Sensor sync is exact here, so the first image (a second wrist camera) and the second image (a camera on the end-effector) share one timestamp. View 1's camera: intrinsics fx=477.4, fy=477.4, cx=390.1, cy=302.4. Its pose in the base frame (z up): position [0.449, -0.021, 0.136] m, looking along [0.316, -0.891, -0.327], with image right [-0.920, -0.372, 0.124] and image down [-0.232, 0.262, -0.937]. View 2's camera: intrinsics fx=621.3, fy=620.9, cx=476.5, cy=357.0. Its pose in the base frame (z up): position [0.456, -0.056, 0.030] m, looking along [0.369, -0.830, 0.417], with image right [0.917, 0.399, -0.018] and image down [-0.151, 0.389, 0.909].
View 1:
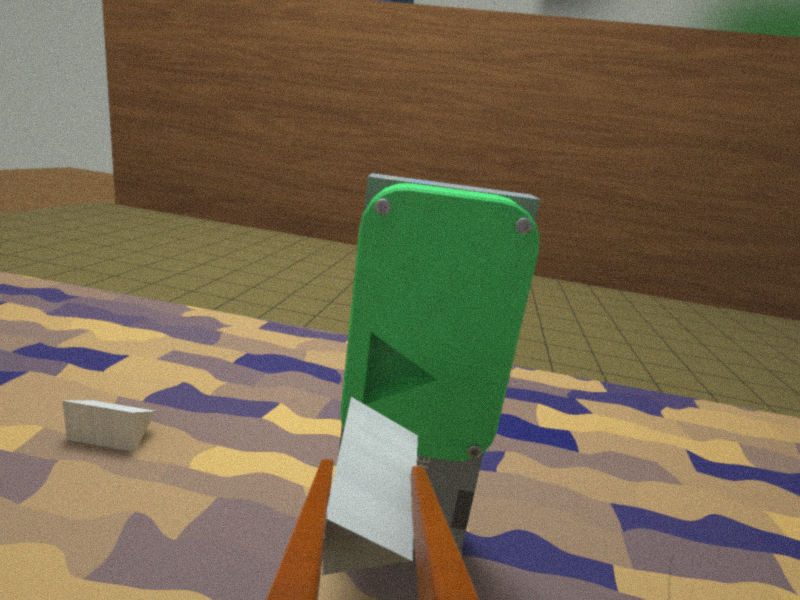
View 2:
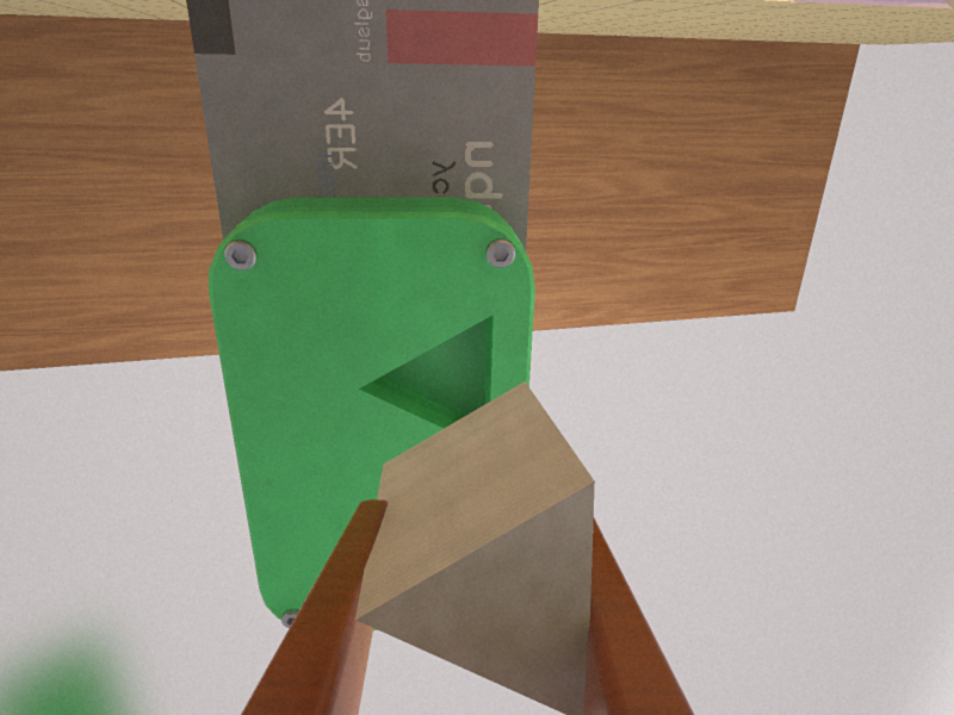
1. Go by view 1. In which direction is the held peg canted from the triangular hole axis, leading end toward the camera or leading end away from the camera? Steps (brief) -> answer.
If it were straight, the held peg would be seen about 34° from end-on
It's seen about 48° from end-on
Its back end leans 48 - 34 = 14° away from the camera, so its leading end points toward the camera
Final answer: toward

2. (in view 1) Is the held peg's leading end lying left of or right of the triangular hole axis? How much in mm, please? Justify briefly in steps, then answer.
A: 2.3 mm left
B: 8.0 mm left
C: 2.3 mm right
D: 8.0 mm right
Leading end at (371, 429), triangular hole at (389, 373)
Gap along the axis ≈ 24.4 mm
Pushed straight in, it lands at (380, 380)
Its miss has a component of 8.1 px left
Scale that way ≈ 3.53 px/mm
Offset = 8.1 / 3.53 = 2.3 mm
Final answer: A

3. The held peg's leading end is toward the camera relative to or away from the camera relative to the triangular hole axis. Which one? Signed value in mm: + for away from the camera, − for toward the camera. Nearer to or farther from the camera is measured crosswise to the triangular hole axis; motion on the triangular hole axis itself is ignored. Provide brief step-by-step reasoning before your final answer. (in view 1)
View 1: leading end at (371, 429), triangular hole at (389, 373)
View 2: leading end at (477, 461), triangular hole at (447, 386)
Let g be the gap along the axis, d the offset away from view 1's camera, and s the offset to the right in view 1
s ≈ -2.3 mm
In view 1 it looks 13.6 mm out along the axis: 0.46 g + 0.89 d + 0.02 s = 13.6
In view 2 it looks 9.1 mm out along the axis: 0.46 g - 0.88 d - 0.1 s = 9.1
Solving: g = 24.4 mm, d = 2.7 mm
Final answer: 2.7

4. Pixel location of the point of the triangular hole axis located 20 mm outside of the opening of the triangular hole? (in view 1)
(384, 411)

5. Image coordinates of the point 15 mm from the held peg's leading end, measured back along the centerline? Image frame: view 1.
(363, 483)

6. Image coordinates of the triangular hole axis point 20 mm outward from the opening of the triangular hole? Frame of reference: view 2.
(455, 460)

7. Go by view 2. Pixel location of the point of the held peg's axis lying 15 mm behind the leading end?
(491, 518)

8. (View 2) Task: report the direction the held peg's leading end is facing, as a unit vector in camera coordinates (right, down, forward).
[-0.08, -0.19, 0.98]

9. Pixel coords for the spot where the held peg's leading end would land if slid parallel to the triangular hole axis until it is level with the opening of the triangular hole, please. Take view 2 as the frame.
(462, 370)

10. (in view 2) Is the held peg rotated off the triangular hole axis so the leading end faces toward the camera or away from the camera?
away

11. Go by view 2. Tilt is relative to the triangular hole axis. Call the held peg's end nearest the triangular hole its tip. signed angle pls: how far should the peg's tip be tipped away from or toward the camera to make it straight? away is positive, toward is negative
-14°
